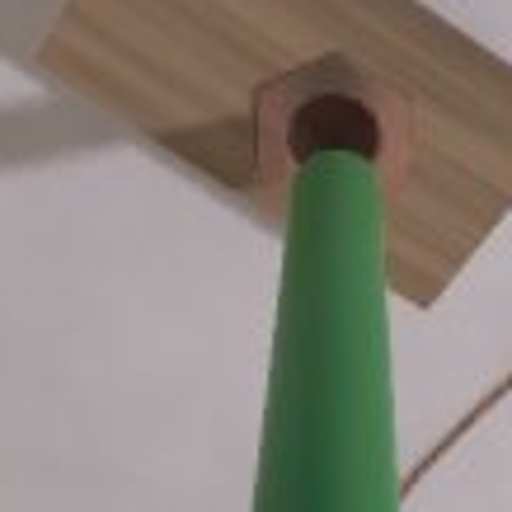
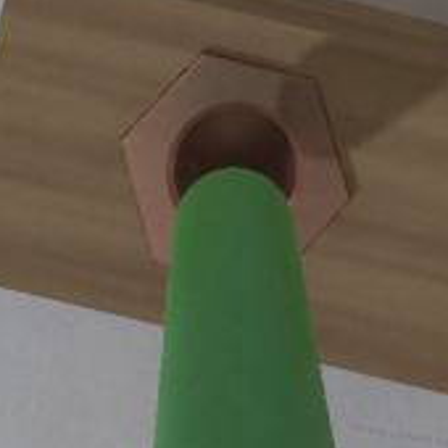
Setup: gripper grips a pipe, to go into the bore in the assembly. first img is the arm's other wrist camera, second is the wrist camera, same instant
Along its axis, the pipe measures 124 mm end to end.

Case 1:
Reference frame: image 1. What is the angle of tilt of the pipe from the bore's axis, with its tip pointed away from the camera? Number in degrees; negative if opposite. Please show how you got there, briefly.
If it were straight, the pipe would be seen about 23° from end-on
It's seen about 23° from end-on
Its tail end leans 23 - 23 = 0°
So: 0
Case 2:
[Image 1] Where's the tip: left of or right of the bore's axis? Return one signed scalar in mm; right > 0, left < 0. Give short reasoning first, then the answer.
Tip at (335, 191), bore at (332, 139)
Gap along the axis ≈ 22.1 mm
Pushed straight in, it lands at (337, 138)
Its miss has a component of 4.7 px right
Scale that way ≈ 6.17 px/mm
Offset = 4.7 / 6.17 = 0.8 mm
So: +0.8
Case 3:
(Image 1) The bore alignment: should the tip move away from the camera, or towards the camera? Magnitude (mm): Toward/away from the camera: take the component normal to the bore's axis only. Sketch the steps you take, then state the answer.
Image 1: tip at (335, 191), bore at (332, 139)
Image 2: tip at (233, 229), bore at (235, 172)
Let g be the gap along the axis, d the offset away from image 1's camera, and s the offset to the right in image 1
s ≈ 0.8 mm
In image 1 it looks 7.4 mm out along the axis: 0.35 g + 0.94 d - 0.01 s = 7.4
In image 2 it looks 5.7 mm out along the axis: 0.24 g - 0.94 d + 0.24 s = 5.7
Solving: g = 21.9 mm, d = -0.3 mm
So: Away, 0.3 mm
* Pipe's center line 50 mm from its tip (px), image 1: (330, 379)
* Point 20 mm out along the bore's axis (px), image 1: (330, 187)
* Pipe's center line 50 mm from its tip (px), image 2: (242, 423)
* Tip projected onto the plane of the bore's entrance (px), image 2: (230, 176)
